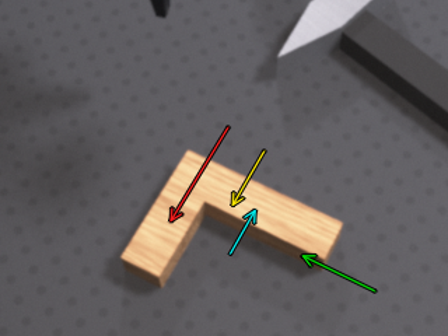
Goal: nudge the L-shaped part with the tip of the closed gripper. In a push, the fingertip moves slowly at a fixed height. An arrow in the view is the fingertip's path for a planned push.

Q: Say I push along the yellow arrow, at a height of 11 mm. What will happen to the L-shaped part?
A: It slides along with almost no turn.
